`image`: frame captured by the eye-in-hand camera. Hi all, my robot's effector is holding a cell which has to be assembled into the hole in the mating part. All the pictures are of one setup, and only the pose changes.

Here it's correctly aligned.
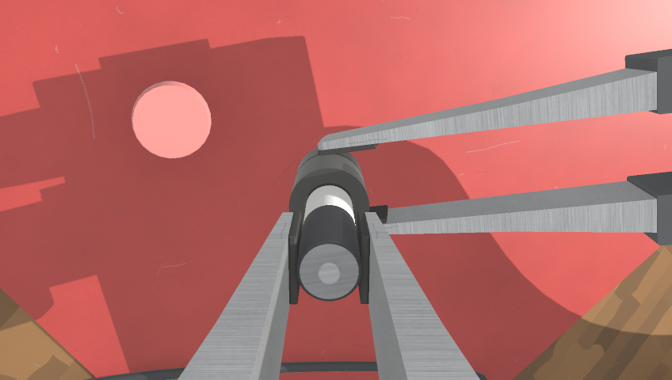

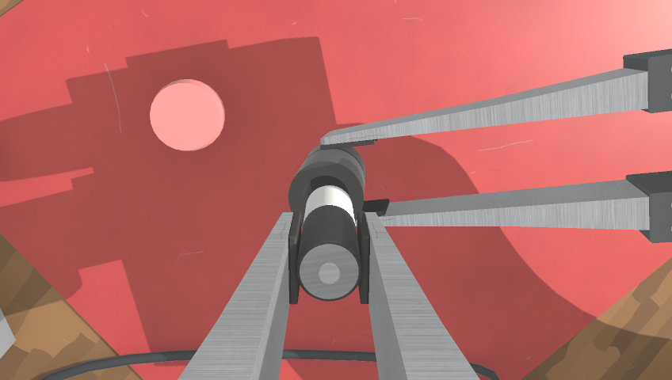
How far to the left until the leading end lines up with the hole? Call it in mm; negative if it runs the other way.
2
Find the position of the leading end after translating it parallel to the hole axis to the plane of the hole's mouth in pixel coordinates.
(331, 198)

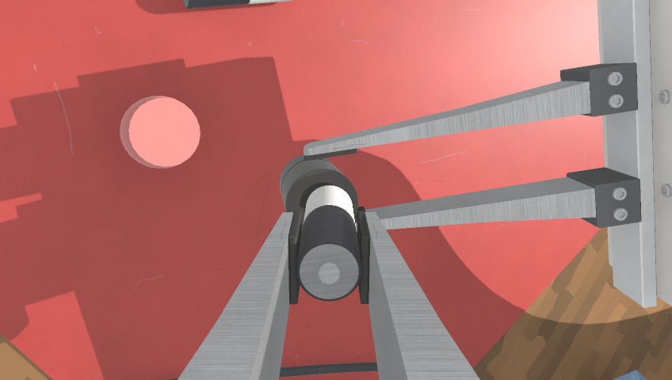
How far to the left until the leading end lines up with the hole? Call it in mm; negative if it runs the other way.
0
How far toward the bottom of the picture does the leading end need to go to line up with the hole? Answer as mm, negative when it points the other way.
3
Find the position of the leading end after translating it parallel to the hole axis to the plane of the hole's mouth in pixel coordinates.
(322, 196)

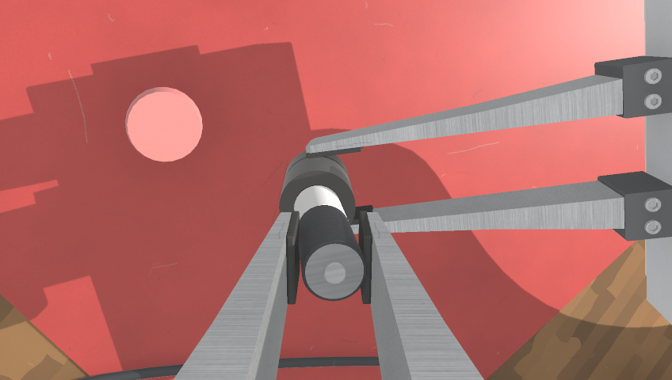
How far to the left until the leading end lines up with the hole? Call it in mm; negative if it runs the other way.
0
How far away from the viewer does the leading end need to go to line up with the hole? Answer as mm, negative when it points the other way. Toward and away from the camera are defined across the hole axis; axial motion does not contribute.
3
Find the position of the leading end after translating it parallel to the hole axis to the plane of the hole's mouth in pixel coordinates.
(317, 200)

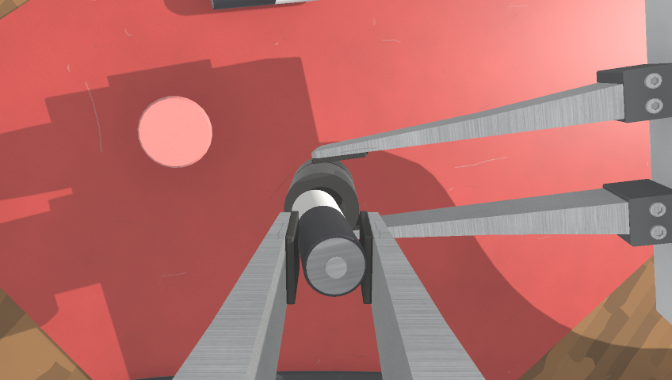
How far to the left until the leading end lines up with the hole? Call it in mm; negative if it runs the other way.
-2
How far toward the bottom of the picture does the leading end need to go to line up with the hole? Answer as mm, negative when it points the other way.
2
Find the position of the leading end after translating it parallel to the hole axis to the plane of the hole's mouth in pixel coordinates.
(315, 204)

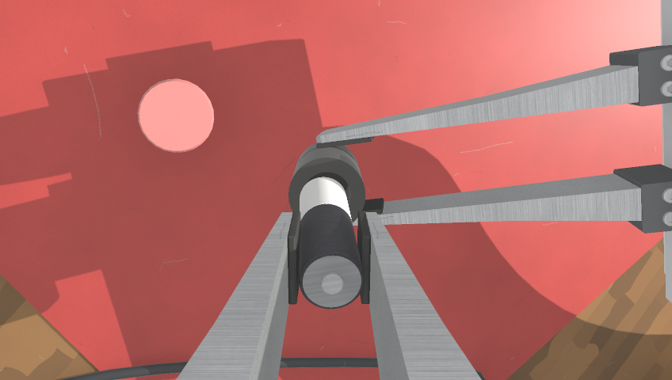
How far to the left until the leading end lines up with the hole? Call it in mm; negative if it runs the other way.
-1
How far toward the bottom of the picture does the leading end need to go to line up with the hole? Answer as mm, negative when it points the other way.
1
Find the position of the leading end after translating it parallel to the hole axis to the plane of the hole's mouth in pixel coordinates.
(323, 192)
